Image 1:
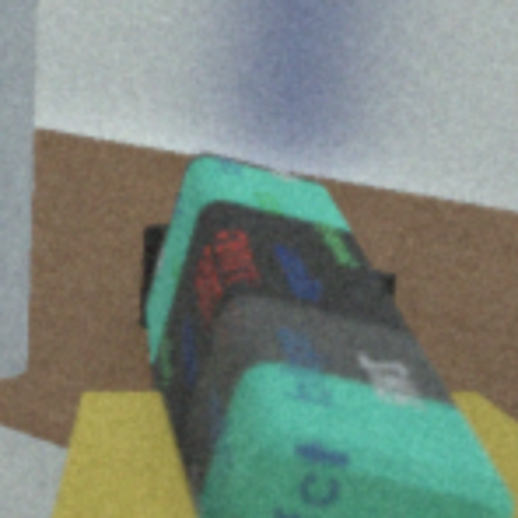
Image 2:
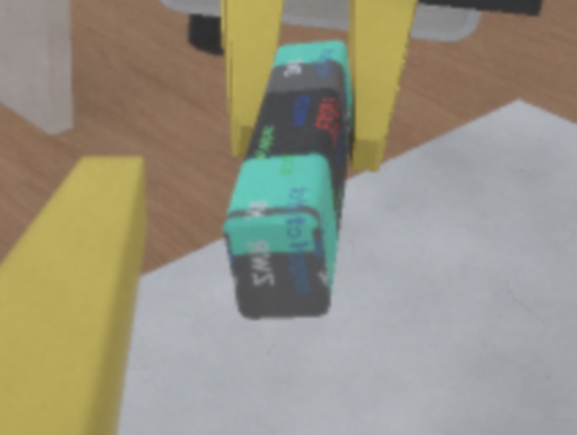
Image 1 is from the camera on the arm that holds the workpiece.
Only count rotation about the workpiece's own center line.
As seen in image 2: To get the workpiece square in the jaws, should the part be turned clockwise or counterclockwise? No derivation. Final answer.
Clockwise
